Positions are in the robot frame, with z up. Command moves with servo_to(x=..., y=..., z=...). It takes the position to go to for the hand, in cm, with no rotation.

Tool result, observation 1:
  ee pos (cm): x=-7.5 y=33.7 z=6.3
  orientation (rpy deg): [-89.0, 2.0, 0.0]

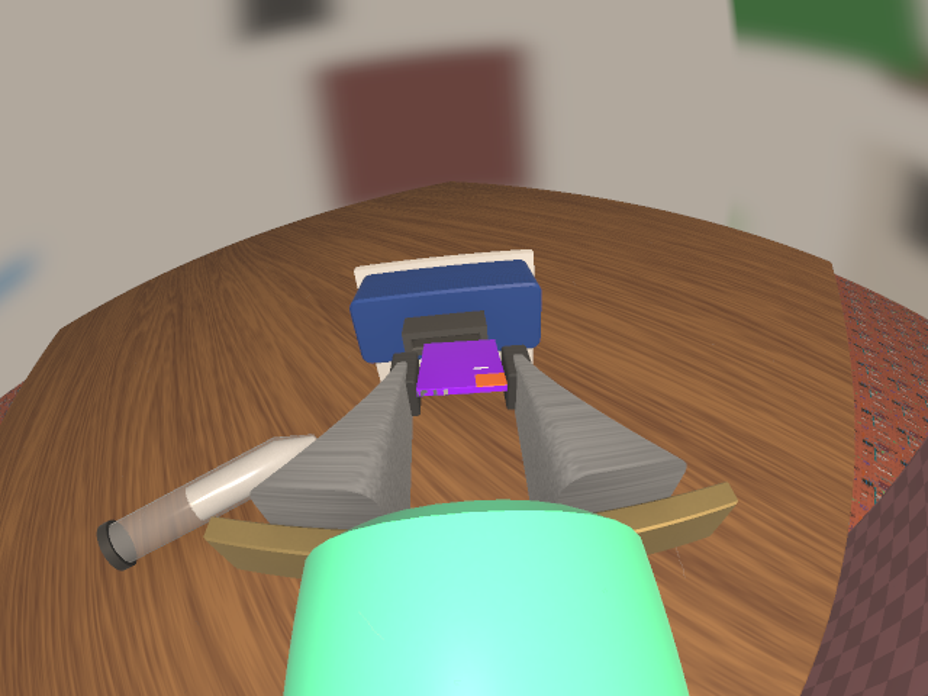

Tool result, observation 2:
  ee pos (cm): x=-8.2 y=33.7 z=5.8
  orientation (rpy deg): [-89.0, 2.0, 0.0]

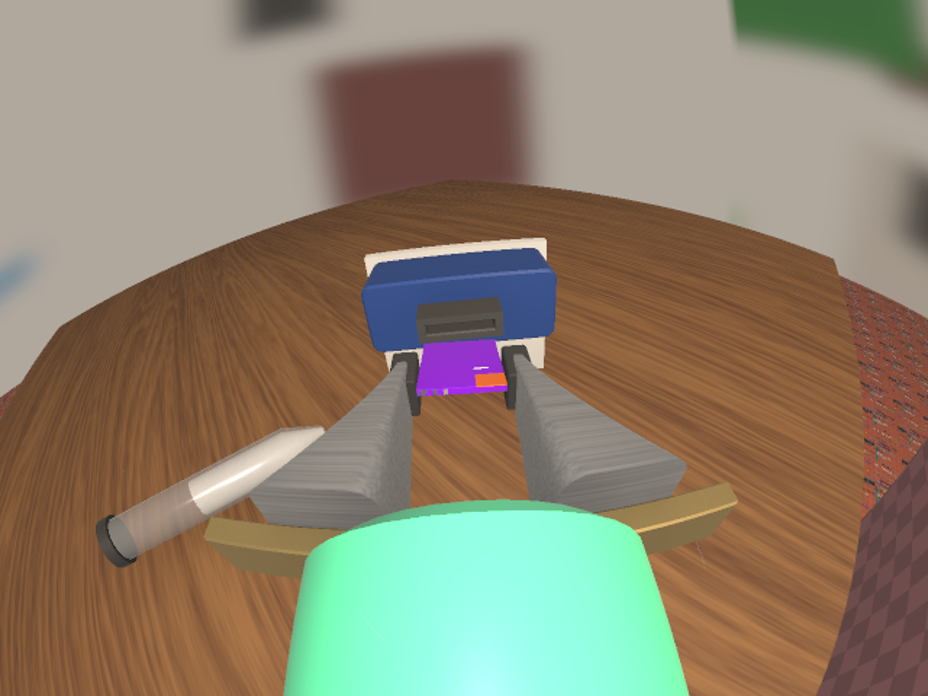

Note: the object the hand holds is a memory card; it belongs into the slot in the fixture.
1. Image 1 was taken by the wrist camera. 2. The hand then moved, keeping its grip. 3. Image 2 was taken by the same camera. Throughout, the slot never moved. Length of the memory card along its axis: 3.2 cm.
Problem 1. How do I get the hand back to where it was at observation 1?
servo_to(x=-7.5, y=33.7, z=6.3)
